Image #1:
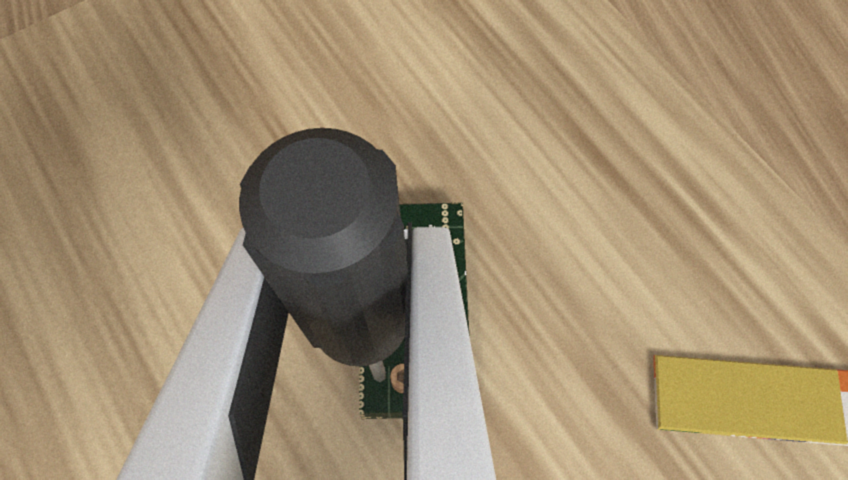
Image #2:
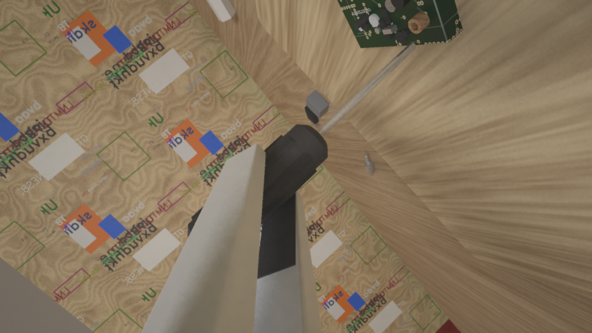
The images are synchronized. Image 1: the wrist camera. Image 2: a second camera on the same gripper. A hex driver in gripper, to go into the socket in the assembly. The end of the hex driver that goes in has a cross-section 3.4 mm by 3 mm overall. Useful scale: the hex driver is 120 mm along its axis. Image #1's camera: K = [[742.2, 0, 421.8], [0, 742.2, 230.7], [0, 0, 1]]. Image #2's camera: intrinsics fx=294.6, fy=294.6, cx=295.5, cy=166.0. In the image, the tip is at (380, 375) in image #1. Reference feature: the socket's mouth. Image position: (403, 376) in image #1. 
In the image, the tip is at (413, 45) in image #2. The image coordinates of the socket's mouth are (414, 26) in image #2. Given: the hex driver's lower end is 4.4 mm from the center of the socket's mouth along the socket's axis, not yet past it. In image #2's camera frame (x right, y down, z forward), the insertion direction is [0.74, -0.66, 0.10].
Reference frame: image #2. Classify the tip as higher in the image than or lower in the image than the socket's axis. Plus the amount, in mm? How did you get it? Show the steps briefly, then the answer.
Tip at (413, 45), socket at (414, 26)
Gap along the axis ≈ 4.4 mm
Pushed straight in, it lands at (420, 39)
Its miss has a component of 13.5 px down in the image
Scale that way ≈ 2.34 px/mm
Offset = 13.5 / 2.34 = 5.8 mm
So: Lower, 5.8 mm
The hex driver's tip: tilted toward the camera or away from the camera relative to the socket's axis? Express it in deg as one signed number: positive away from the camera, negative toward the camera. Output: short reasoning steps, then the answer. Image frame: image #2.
If it were straight, the hex driver would be seen about 54° from end-on
It's seen about 52° from end-on
Its back end leans 54 - 52 = 2° toward the camera, so its tip points away from the camera
So: 2
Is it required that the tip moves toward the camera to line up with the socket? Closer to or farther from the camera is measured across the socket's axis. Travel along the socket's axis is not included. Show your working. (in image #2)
Image #2: tip at (413, 45), socket at (414, 26)
Image #1: tip at (380, 375), socket at (403, 376)
Let g be the gap along the axis, d the offset away from image #2's camera, and s the offset downward in image #2
s ≈ 5.8 mm
In image #2 it looks 4.6 mm out along the axis: 0.79 g + 0.61 d - 0.01 s = 4.6
In image #1 it looks 0.9 mm out along the axis: 0.23 g + 0.92 d - 0.33 s = 0.9
Solving: g = 4.4 mm, d = 2.0 mm
So: Yes
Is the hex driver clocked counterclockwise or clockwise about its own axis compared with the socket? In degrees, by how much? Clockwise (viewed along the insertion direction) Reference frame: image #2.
Clockwise, 1°
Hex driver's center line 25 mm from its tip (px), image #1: (373, 356)
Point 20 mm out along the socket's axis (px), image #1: (401, 357)
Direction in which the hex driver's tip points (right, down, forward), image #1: [0.01, 0.36, 0.93]
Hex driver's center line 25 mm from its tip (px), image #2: (374, 82)
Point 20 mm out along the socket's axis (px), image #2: (380, 55)
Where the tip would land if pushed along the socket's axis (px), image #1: (380, 379)
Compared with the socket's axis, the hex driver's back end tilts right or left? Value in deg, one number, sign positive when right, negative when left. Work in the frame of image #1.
0
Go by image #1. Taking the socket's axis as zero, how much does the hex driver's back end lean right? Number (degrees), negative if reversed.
0
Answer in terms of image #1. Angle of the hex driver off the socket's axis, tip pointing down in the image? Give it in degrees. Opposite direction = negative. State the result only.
-3
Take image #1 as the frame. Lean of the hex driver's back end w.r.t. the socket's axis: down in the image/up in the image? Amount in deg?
Down, 3°
